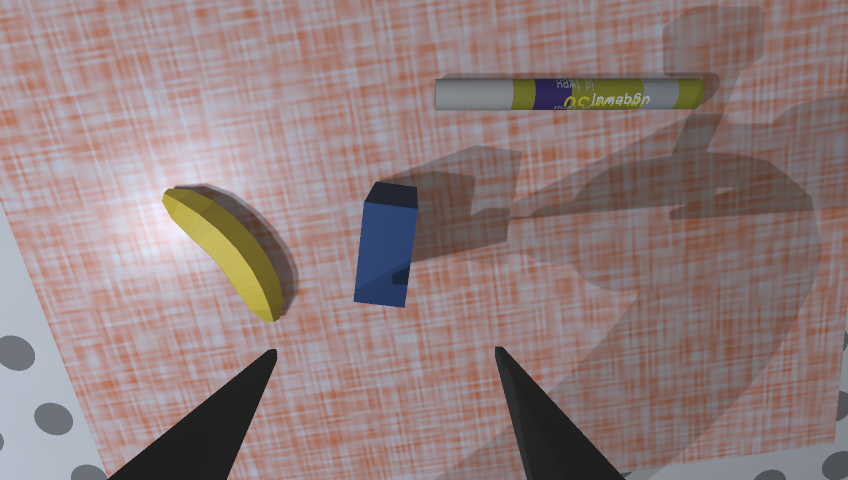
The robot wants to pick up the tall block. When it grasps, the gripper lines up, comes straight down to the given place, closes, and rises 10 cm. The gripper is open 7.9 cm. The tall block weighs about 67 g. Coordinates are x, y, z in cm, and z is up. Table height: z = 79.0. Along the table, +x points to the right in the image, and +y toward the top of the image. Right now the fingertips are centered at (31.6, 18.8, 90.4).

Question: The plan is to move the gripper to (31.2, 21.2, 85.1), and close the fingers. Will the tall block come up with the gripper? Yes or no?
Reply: Yes

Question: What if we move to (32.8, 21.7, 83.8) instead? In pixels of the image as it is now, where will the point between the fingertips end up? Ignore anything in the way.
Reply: (417, 230)

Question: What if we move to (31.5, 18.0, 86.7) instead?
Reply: (390, 330)
